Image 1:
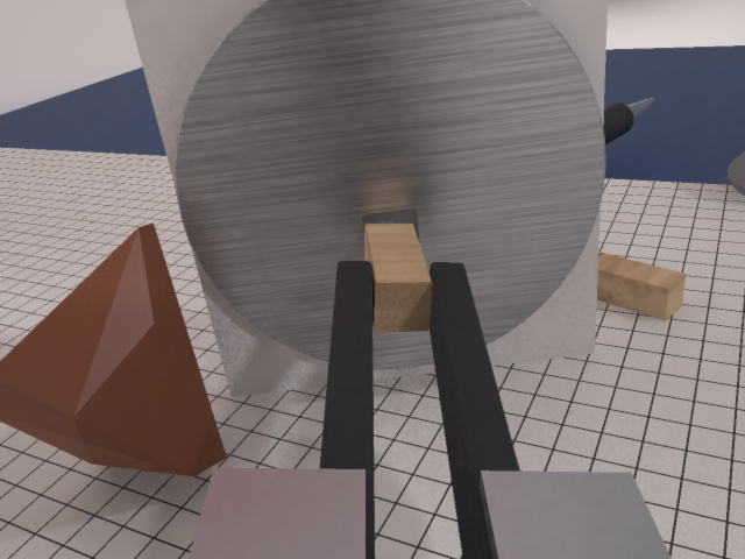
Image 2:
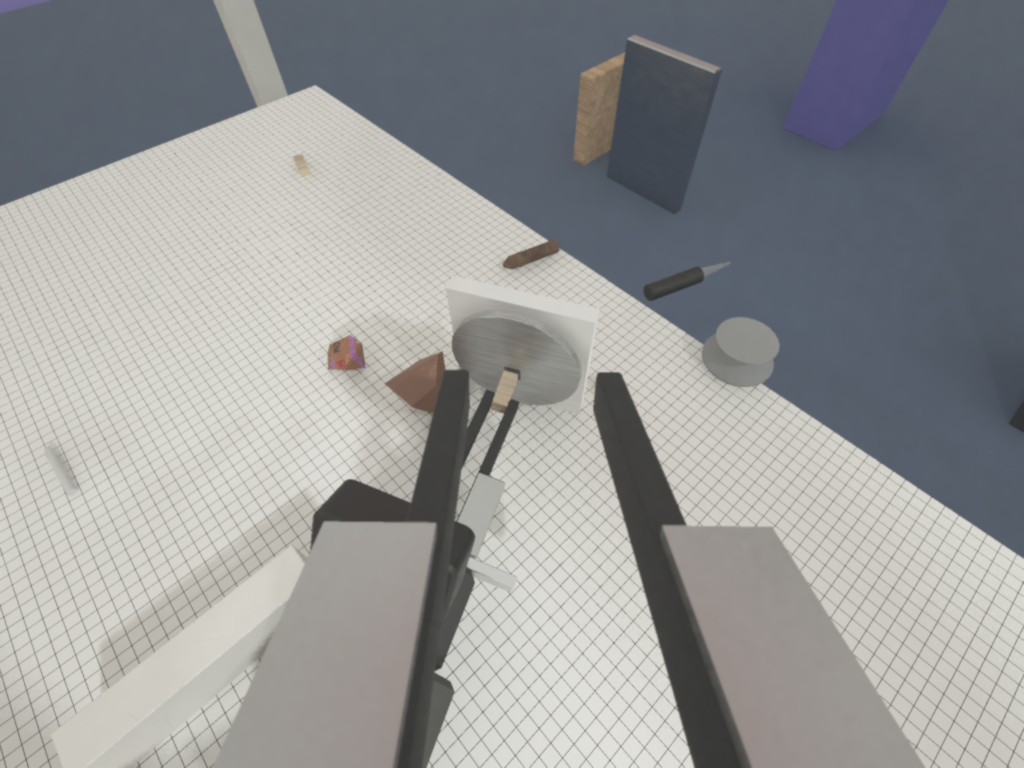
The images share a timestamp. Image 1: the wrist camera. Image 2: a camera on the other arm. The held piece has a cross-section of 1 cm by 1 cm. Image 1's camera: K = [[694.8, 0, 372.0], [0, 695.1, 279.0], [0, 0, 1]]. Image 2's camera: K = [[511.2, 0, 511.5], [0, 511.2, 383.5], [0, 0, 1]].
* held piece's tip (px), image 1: (388, 245)
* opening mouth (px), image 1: (391, 236)
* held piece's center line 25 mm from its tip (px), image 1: (402, 306)
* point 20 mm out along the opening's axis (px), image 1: (398, 281)
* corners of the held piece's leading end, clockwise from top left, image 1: (364, 223), (413, 223), (411, 266), (364, 267)
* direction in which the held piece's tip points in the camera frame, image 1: [-0.08, -0.47, 0.88]
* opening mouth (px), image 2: (512, 373)
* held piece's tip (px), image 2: (510, 376)
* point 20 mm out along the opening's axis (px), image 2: (502, 397)
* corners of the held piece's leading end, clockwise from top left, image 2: (503, 370), (518, 374), (516, 382), (502, 378)
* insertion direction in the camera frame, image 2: [0.32, -0.78, 0.54]
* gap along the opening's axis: 2 mm
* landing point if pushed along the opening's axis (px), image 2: (511, 374)
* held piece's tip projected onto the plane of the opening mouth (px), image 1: (387, 241)
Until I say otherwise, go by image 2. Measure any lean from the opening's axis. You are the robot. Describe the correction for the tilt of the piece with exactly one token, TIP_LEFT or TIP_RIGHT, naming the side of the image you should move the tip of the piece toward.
TIP_RIGHT
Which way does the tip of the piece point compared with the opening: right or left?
Left
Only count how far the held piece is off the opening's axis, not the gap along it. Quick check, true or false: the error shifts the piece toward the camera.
False
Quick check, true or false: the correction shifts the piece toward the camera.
True
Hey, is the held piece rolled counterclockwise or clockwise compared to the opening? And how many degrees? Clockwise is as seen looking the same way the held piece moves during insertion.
clockwise, 8 degrees
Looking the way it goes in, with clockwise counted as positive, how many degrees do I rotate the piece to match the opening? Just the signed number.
-8
